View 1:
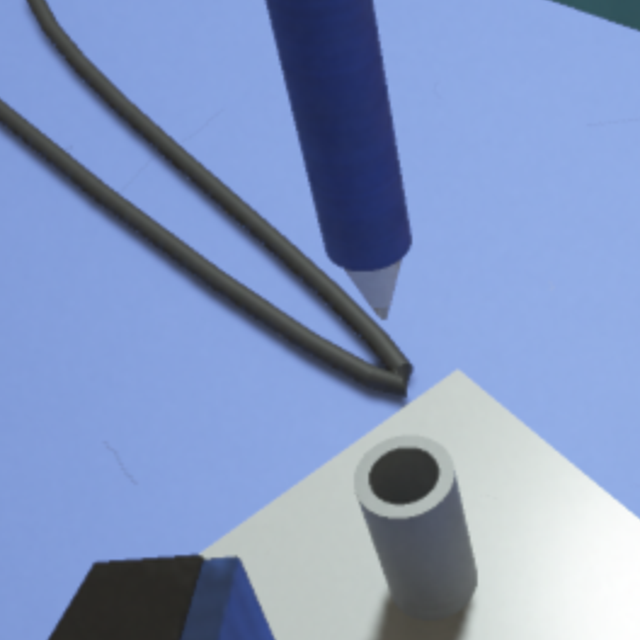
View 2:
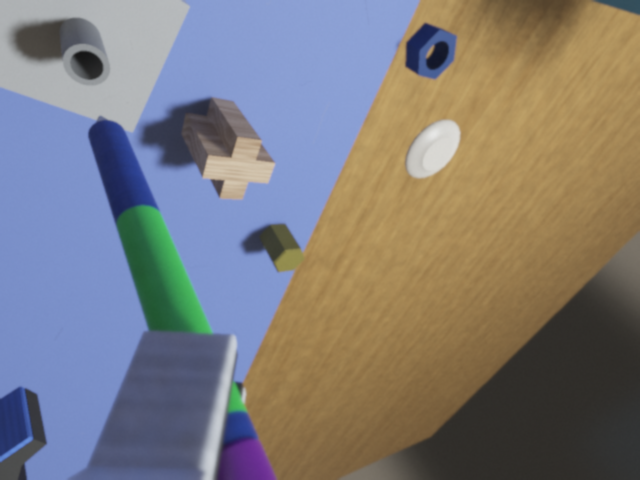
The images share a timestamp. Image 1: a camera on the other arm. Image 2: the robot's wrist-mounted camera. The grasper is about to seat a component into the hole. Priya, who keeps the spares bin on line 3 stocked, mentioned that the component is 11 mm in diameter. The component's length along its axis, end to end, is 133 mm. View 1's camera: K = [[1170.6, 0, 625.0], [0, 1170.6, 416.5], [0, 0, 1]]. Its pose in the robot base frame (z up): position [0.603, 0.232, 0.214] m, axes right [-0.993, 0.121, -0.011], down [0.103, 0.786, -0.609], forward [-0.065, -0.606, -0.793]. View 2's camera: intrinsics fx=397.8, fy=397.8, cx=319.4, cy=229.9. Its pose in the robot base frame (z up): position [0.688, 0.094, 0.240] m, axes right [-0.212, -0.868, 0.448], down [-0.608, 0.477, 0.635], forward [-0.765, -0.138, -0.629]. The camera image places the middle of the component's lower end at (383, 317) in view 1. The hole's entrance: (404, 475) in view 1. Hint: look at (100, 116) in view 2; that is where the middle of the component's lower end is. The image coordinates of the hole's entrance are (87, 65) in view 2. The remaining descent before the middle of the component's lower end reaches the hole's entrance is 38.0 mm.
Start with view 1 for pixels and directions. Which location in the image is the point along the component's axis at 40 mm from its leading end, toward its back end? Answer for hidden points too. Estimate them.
(331, 55)
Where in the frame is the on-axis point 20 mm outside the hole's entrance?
(382, 398)
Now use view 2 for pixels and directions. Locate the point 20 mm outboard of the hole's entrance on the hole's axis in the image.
(91, 86)
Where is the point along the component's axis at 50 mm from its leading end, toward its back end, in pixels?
(132, 202)
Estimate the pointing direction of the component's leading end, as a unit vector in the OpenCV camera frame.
[-0.50, -0.63, 0.60]
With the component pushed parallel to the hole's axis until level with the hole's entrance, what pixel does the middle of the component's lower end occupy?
(90, 73)
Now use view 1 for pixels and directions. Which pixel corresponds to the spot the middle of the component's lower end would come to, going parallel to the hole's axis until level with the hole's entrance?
(424, 477)
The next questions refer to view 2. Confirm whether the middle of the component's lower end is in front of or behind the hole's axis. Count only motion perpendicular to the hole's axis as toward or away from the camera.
Behind
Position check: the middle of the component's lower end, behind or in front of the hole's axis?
Behind
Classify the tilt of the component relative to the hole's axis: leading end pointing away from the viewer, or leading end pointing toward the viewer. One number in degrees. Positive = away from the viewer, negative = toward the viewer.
0
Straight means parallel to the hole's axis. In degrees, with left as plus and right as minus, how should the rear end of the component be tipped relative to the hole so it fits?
+3°
